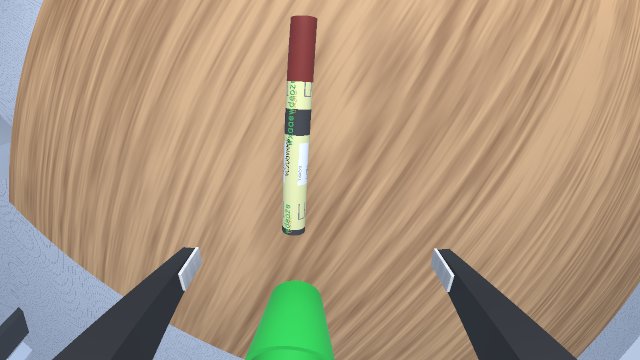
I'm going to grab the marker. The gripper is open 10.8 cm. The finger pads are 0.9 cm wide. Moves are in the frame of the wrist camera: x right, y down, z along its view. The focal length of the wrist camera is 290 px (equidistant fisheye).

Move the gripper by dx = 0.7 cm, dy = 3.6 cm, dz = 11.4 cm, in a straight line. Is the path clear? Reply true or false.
false

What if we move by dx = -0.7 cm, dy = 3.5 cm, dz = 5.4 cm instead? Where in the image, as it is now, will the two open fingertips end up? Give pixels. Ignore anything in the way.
[226, 284] and [389, 286]

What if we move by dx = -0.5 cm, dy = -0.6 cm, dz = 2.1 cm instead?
[206, 233] and [409, 236]
